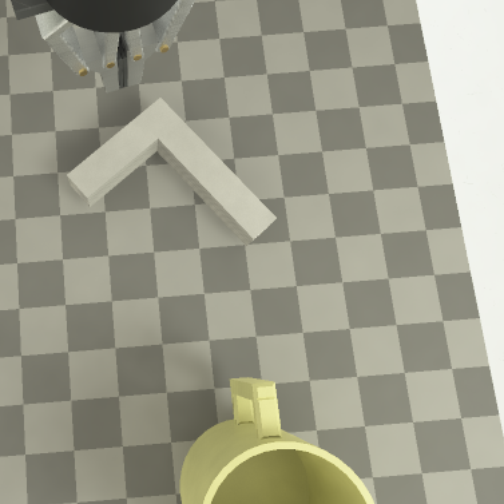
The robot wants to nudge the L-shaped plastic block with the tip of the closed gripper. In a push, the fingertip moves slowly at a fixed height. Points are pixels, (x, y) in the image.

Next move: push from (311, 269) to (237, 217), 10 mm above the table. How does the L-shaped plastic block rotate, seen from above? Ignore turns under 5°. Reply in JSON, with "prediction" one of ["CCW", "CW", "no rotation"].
{"prediction": "no rotation"}
